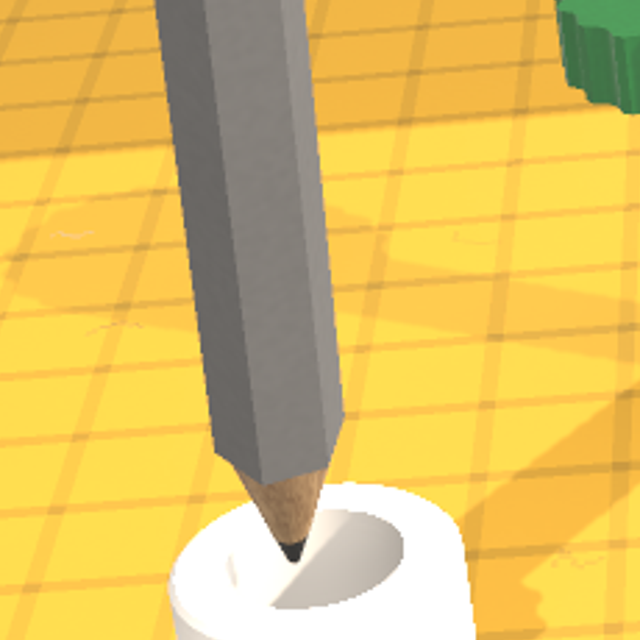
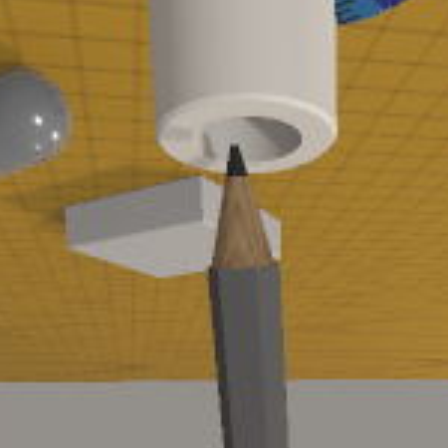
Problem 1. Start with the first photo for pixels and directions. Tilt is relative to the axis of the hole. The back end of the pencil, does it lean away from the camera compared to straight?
No
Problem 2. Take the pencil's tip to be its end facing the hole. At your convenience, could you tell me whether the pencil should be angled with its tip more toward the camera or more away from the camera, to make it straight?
Toward
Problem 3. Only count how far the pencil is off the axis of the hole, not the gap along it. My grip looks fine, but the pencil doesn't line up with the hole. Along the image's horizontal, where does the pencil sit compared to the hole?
To the left of it.
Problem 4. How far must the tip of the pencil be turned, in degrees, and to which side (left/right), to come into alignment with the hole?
2 degrees, right
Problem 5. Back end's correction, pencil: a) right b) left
b
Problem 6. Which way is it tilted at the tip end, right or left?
left
